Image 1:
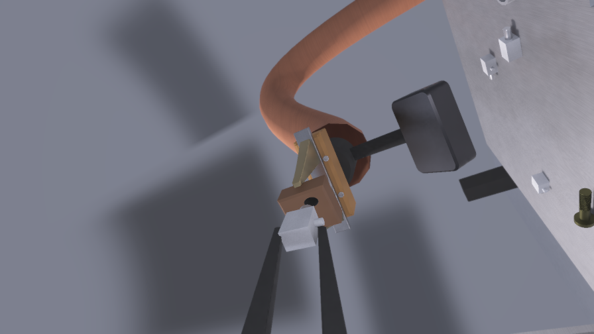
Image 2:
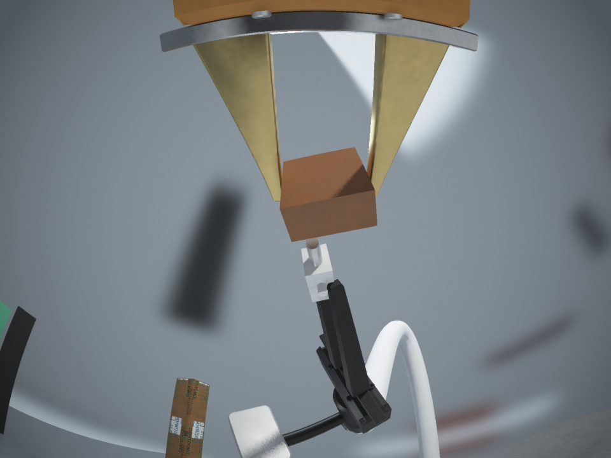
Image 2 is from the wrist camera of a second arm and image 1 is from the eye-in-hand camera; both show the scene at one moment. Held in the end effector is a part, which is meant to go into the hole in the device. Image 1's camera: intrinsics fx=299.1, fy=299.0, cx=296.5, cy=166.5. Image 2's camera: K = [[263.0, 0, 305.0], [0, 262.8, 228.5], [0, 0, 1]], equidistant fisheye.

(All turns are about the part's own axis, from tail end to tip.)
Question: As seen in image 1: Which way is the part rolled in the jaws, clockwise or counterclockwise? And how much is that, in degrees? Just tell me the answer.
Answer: Counterclockwise, 18°
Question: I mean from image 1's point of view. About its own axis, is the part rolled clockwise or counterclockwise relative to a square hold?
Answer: Counterclockwise
